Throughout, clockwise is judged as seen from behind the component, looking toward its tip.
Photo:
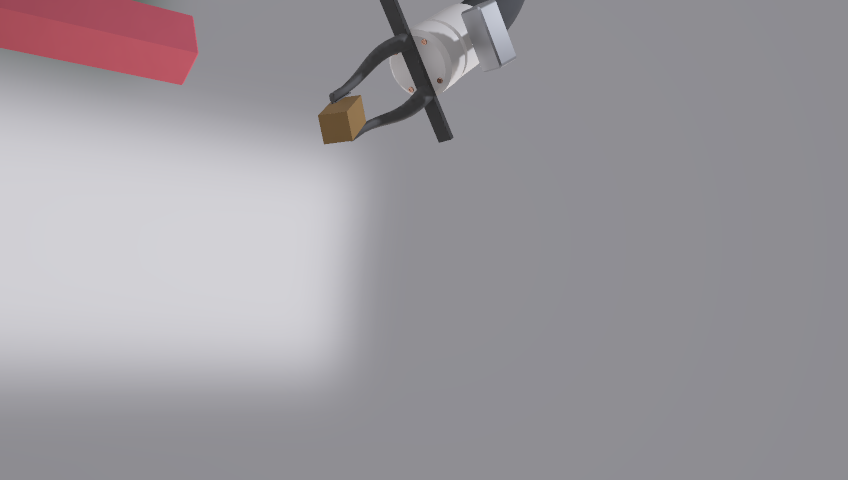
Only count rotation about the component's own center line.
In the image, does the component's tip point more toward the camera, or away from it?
Toward

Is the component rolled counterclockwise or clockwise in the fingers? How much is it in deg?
Counterclockwise, 13°
